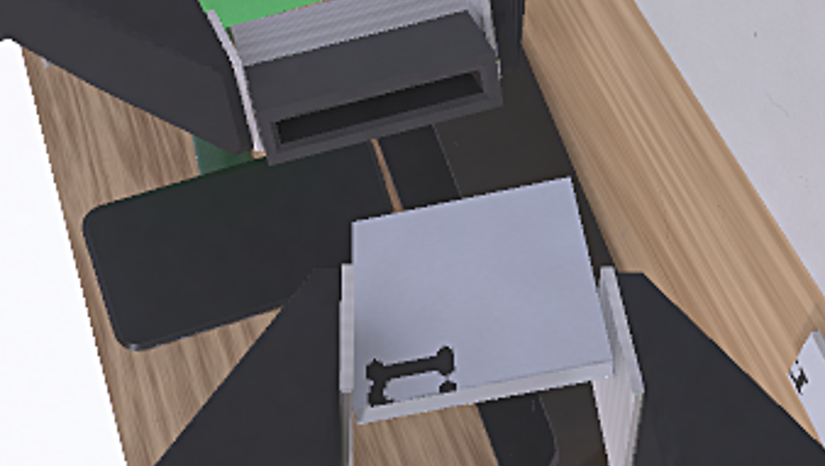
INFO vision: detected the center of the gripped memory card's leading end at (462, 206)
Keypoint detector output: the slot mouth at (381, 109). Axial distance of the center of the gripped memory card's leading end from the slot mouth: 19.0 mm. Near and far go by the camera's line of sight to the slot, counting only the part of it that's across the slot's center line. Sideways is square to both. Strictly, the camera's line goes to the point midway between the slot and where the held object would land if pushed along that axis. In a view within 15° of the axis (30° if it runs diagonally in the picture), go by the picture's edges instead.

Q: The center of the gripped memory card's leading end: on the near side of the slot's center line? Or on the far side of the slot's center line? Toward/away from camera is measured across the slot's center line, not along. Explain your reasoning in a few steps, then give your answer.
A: Leading end at (462, 206), slot at (381, 109)
Gap along the axis ≈ 19.0 mm
Pushed straight in, it lands at (424, 132)
Its miss has a component of 39.7 px to the far side
Scale that way ≈ 7.45 px/mm
Offset = 39.7 / 7.45 = 5.3 mm
Answer: Far side
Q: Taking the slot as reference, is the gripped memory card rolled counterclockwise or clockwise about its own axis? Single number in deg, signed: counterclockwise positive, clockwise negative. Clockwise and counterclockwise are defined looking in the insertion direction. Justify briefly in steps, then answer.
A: Across its leading end, its midline runs from (355, 229) to (571, 183)
Matched to the slot, that would run from (354, 223) to (572, 189)
So it's rolled about 3° counterclockwise
Answer: 3
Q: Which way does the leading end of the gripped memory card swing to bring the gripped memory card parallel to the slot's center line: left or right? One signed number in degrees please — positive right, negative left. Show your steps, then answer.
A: Leading end at (462, 206)
30 mm back along its center line: (481, 379)
If it were straight, that would be at (541, 360)
The difference has a component of 62.3 px left
At about 10.93 px/mm, that's 62.3 / 10.93 = 5.7 mm
Its tail end leans asin(5.7 / 30) = 11° that way, so its leading end points right
Answer: -11
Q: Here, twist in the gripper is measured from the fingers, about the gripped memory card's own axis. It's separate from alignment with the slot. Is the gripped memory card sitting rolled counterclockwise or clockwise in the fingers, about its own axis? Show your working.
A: Across its leading end, its midline runs from (355, 229) to (571, 183)
Square in the fingers, that would run from (352, 205) to (572, 207)
So it's rolled about 15° counterclockwise
Answer: Counterclockwise
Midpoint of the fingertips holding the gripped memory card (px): (474, 315)
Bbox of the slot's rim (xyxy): [276, 71, 484, 146]
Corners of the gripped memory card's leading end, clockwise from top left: (353, 221), (570, 175), (573, 192), (357, 236)
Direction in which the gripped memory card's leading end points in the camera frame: [0.00, -0.57, 0.82]
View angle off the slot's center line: 27°
